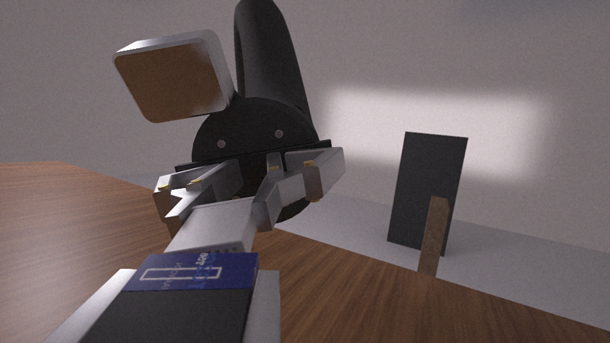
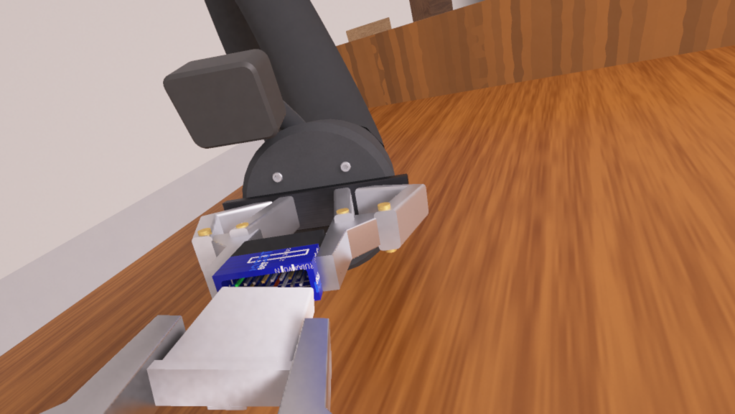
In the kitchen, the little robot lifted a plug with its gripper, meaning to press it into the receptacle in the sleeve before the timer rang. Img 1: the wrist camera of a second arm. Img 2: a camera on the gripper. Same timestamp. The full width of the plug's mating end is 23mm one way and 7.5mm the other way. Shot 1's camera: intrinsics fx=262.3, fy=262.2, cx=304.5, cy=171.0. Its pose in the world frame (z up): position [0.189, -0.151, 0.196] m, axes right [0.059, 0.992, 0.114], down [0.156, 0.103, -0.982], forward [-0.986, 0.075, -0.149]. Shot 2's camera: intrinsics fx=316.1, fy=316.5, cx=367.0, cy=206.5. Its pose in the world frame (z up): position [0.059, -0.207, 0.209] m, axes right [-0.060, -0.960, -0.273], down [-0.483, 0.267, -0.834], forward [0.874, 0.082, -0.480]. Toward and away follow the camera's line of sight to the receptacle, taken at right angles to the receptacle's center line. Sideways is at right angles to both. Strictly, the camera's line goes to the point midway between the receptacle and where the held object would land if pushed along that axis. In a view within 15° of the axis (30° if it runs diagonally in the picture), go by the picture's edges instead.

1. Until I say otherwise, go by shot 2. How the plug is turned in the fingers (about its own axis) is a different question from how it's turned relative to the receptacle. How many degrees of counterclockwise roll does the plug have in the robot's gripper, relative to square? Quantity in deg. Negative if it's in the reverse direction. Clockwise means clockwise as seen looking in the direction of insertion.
0.0

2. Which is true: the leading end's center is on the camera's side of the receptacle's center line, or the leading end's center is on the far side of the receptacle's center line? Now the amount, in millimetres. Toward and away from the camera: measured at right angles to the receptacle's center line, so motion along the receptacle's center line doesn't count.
1 mm to the camera's side

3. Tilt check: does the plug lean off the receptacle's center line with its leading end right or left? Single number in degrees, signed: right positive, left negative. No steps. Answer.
0.0

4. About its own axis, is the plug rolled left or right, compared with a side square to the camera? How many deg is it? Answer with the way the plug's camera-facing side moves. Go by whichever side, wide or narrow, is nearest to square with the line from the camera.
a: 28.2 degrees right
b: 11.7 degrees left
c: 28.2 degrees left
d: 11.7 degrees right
c

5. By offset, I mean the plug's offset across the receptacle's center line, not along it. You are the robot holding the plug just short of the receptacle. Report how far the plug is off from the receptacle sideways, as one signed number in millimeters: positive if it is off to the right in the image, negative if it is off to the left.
+2 mm

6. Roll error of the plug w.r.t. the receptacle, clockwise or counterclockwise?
clockwise

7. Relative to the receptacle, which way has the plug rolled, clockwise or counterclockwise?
clockwise

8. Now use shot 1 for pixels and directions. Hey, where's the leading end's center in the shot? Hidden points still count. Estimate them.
(205, 257)

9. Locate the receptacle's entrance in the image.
(206, 271)

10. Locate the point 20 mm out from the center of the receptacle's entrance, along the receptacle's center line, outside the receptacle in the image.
(225, 228)

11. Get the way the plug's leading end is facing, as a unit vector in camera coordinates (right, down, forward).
[0.03, 0.36, -0.93]

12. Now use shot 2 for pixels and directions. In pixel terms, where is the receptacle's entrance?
(266, 288)

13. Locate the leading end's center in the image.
(268, 299)

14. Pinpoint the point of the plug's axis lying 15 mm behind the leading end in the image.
(247, 341)

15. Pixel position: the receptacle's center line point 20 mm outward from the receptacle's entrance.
(237, 339)

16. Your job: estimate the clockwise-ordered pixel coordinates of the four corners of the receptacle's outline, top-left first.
(220, 281), (306, 268), (313, 295), (228, 307)

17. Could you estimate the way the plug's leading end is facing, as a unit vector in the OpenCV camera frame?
[0.00, -0.29, 0.96]

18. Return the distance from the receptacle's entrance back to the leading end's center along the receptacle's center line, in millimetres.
6

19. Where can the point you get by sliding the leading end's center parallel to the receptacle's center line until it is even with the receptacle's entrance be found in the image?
(274, 287)

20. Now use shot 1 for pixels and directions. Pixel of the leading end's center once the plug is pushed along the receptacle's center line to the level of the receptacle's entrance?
(198, 272)
